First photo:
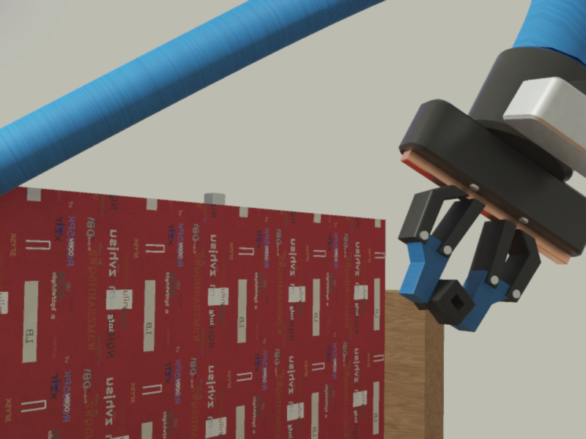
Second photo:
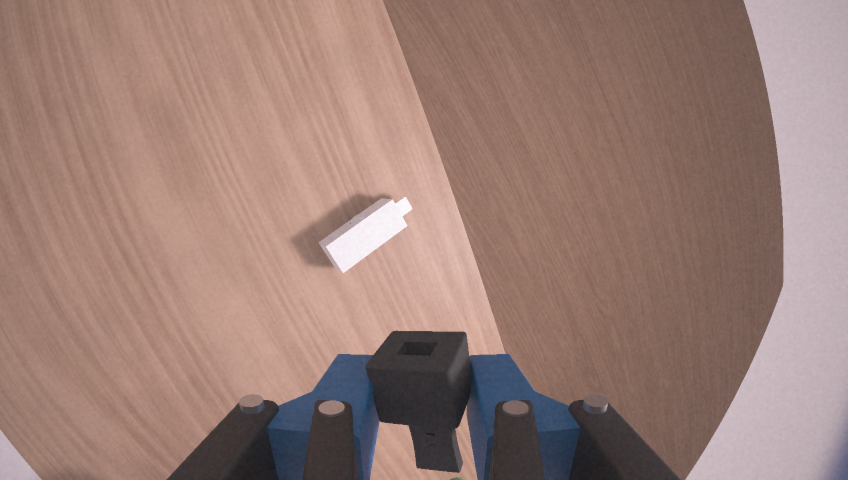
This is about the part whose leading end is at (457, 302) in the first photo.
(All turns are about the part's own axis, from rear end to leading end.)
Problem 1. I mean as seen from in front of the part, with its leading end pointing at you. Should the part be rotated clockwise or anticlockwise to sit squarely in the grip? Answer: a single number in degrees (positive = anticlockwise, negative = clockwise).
+18
